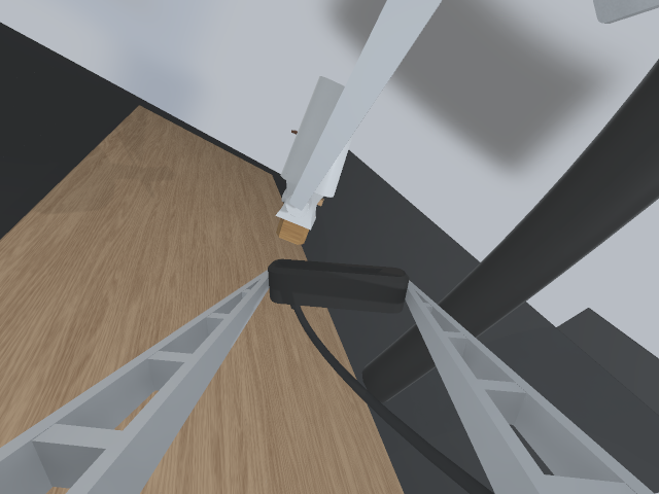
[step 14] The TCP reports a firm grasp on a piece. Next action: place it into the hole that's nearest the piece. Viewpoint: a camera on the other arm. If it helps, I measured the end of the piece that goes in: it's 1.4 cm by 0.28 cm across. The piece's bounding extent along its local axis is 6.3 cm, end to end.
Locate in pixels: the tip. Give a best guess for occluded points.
x=288, y=239
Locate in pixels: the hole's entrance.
x=294, y=264
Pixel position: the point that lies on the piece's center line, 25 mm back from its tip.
x=306, y=189
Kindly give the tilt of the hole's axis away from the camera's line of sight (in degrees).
62.2
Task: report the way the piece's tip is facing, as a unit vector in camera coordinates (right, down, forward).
[-0.37, 0.82, 0.43]
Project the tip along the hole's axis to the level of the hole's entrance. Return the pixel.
x=289, y=260
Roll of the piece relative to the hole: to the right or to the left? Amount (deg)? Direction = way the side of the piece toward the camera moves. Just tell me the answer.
0.0°
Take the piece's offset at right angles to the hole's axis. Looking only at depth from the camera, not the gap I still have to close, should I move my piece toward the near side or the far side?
Toward the near side.
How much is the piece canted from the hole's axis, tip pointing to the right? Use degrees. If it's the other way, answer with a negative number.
-18.4
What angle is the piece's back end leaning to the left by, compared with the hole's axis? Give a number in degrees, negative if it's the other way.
-18.4
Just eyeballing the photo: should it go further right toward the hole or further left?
It should go further right.
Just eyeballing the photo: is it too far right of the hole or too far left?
It's too far left.
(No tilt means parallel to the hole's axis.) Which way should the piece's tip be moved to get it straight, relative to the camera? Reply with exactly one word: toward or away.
toward
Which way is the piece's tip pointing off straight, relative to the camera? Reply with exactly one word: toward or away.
away
